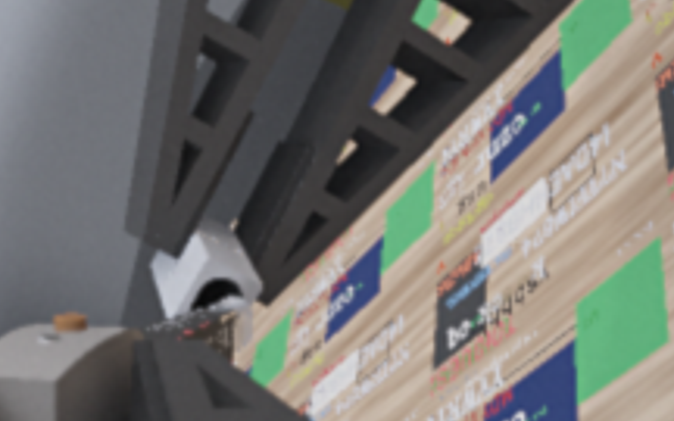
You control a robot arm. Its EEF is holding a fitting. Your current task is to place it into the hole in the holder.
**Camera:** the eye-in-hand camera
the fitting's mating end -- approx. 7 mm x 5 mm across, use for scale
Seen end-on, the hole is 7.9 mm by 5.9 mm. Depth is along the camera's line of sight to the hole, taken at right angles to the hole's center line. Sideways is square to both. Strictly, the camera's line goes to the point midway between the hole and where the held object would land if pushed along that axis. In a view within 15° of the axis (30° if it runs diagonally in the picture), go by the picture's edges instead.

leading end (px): (235, 323)
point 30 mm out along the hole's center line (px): (256, 404)
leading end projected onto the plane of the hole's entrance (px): (230, 311)
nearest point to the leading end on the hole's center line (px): (220, 317)
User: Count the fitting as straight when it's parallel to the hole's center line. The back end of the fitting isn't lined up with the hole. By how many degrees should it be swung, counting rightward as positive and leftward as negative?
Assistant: +17°
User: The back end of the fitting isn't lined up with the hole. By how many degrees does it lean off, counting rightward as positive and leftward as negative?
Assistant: -17°
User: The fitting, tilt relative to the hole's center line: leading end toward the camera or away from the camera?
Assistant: away
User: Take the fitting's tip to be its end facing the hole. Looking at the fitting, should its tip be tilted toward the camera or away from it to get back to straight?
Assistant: toward
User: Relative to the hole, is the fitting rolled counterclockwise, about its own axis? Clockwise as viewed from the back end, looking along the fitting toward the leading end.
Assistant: yes
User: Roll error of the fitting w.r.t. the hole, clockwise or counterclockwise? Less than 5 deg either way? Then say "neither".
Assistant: counterclockwise
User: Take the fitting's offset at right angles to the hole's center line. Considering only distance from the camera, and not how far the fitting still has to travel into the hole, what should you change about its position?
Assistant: Move it closer to the camera
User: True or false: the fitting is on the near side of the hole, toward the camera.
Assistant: False
